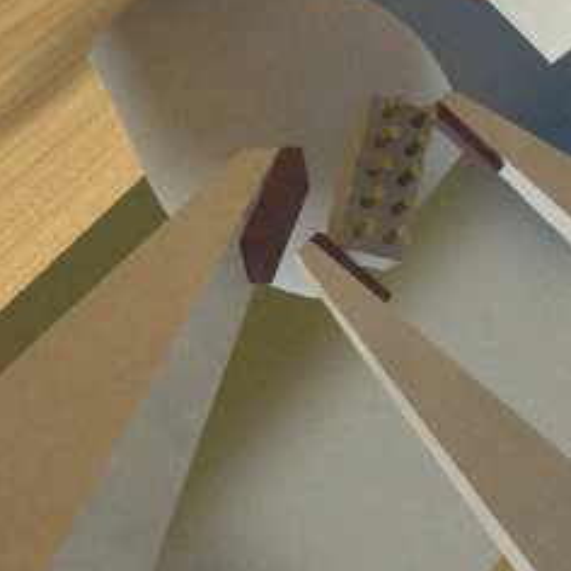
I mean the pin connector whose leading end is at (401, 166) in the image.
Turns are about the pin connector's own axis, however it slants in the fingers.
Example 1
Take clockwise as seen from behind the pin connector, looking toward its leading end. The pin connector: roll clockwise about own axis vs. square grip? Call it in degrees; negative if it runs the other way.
28

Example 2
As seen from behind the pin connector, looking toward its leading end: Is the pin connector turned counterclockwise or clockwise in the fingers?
clockwise

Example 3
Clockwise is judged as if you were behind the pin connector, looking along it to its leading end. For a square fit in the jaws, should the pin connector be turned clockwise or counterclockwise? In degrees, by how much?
28° counterclockwise
